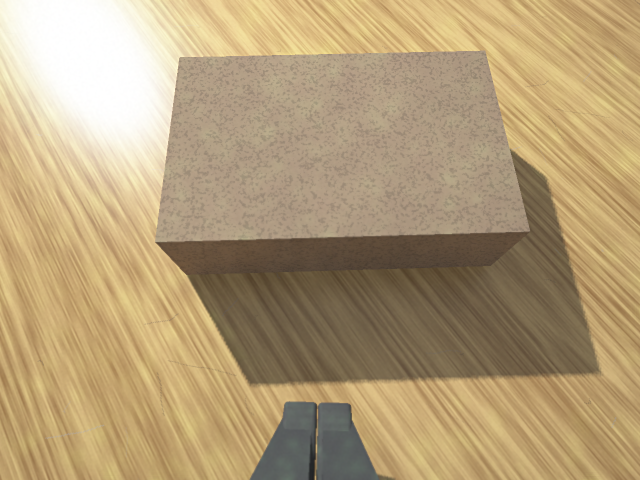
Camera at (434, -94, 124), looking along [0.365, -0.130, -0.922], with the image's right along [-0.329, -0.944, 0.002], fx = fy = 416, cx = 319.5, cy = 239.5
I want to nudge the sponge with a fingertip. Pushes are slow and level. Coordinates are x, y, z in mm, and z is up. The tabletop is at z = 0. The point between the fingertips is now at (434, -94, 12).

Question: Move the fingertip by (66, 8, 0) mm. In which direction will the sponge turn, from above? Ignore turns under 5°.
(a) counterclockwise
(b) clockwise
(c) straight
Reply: b
